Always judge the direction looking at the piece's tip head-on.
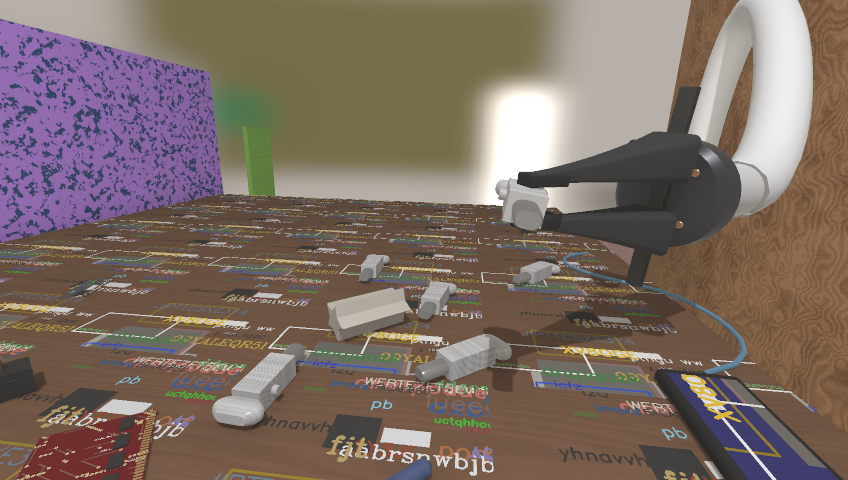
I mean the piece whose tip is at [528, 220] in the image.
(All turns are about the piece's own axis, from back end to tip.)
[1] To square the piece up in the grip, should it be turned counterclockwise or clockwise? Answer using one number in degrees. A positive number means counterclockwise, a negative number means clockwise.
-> 5.0
